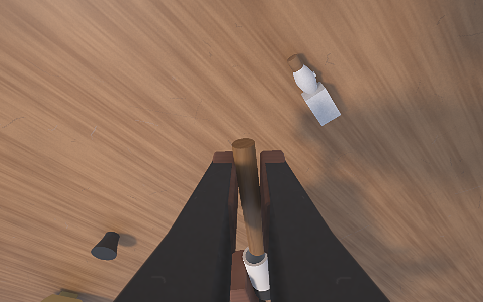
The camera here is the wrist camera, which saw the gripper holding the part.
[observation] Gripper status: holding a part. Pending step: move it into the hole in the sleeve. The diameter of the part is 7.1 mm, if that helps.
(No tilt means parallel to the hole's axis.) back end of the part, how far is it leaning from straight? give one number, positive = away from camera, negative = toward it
-1.8°
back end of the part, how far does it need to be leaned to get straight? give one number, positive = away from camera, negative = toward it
+1.8°
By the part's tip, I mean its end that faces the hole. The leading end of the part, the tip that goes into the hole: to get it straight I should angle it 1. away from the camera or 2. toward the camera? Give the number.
2
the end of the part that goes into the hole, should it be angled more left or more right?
right
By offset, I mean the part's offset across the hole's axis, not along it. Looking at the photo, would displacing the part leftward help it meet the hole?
Yes
